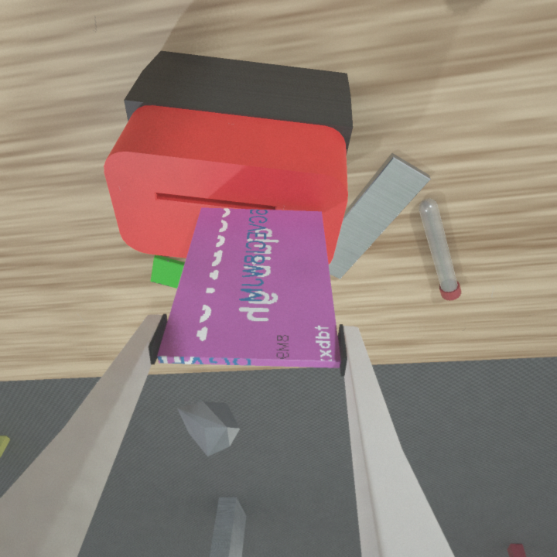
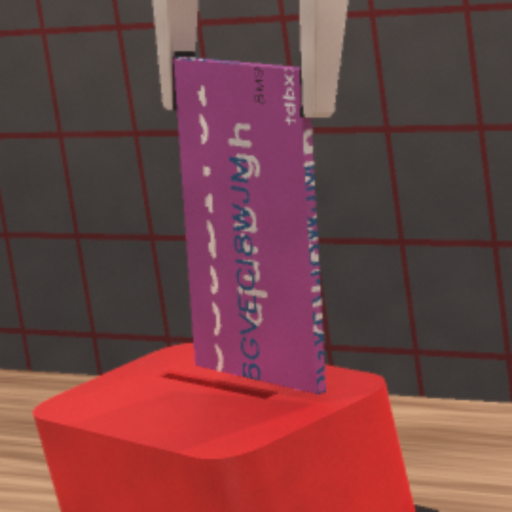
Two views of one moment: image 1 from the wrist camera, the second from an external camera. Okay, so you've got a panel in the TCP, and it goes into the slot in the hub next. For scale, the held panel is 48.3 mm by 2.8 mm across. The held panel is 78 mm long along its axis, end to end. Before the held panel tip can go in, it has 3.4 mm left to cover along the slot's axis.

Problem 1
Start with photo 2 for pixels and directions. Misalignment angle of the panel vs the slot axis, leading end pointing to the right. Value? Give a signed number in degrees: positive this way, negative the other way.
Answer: -10
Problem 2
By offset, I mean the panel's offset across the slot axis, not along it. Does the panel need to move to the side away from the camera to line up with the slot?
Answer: Yes
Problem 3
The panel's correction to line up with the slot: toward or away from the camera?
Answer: Away
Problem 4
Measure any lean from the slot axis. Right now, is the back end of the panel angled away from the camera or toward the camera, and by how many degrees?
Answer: Away from the camera, 3 degrees
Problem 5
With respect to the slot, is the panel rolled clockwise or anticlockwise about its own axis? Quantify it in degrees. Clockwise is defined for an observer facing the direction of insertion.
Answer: 4 degrees anticlockwise
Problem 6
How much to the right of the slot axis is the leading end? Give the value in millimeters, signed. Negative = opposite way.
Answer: 10.8
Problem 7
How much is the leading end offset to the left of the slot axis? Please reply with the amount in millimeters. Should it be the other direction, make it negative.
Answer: -10.8
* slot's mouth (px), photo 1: (215, 203)
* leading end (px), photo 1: (261, 212)
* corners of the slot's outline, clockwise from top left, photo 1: (155, 193), (275, 207), (274, 213), (156, 199)
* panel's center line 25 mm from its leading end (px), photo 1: (258, 247)
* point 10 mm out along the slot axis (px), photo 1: (211, 219)
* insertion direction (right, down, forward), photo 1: [0.07, -0.75, 0.66]
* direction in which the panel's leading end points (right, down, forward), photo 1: [0.01, -0.62, 0.78]
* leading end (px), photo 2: (258, 378)
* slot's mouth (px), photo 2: (215, 384)
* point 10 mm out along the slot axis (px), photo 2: (206, 347)
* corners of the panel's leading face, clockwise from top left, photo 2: (195, 366), (203, 363), (326, 392), (317, 394)
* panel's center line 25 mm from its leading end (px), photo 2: (252, 280)
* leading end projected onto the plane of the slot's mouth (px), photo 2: (262, 391)
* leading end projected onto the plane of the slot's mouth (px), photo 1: (262, 206)
